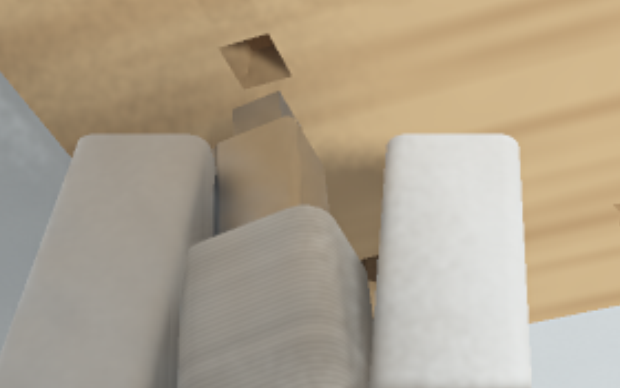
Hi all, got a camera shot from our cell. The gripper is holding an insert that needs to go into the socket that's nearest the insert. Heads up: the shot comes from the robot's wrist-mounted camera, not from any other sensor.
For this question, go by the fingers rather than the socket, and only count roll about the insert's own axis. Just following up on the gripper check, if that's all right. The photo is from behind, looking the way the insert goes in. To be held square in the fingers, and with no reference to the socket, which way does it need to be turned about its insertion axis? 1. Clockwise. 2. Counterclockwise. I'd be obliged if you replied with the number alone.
1
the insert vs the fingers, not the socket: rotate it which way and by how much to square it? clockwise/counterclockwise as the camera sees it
clockwise, 19°
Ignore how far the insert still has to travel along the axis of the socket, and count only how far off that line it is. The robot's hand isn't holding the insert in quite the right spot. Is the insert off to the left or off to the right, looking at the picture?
It's off to the right.
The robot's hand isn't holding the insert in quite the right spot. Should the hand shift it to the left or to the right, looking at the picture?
It should shift it to the left.
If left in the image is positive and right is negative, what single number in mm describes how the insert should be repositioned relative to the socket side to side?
+1.8 mm
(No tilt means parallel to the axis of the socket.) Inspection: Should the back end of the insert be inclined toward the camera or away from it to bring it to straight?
The back end should be inclined 6° away from the camera.
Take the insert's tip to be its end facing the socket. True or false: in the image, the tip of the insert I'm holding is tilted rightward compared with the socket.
False
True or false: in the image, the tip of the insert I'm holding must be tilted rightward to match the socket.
True
